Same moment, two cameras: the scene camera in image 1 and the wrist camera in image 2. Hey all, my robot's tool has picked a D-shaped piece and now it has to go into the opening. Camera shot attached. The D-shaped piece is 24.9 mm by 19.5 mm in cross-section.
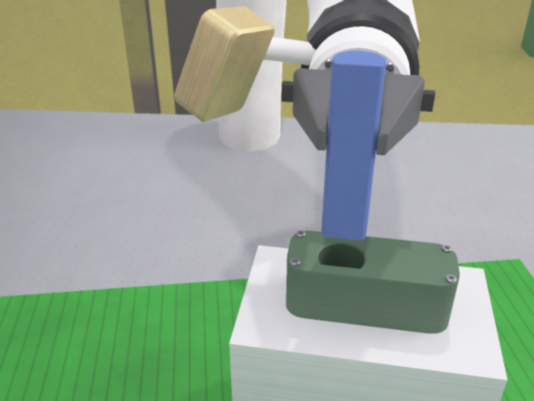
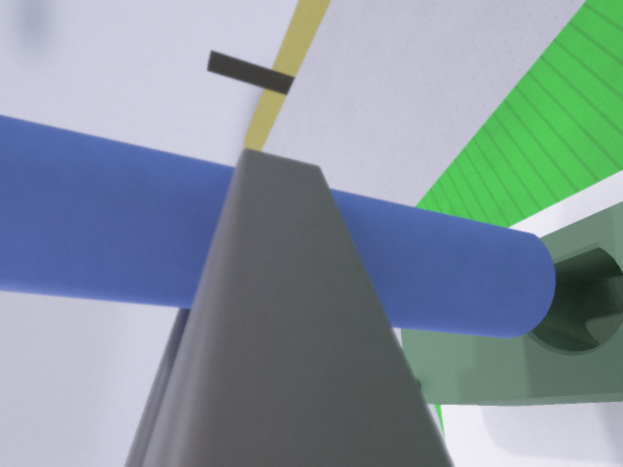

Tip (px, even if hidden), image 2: (503, 280)
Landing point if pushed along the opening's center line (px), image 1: (341, 257)
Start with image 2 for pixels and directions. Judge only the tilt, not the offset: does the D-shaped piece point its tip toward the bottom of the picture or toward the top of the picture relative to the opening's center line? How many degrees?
0°
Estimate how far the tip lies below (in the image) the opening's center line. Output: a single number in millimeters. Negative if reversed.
-0.6
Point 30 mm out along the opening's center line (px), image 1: (345, 213)
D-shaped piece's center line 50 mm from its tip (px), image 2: (294, 247)
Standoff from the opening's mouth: 18.6 mm
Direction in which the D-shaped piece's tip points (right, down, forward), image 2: [0.92, 0.16, 0.35]
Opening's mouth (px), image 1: (341, 257)
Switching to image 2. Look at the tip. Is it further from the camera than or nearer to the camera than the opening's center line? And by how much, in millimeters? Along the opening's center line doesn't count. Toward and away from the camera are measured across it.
Further, 0.3 mm
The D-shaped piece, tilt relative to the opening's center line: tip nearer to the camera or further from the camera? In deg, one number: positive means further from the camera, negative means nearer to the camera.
0
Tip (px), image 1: (343, 231)
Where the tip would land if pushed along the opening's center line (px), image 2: (562, 290)
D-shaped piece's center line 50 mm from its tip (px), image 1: (350, 151)
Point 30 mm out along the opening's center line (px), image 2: (464, 277)
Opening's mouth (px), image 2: (563, 293)
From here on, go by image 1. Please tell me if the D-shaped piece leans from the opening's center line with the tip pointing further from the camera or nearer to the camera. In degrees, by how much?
0°
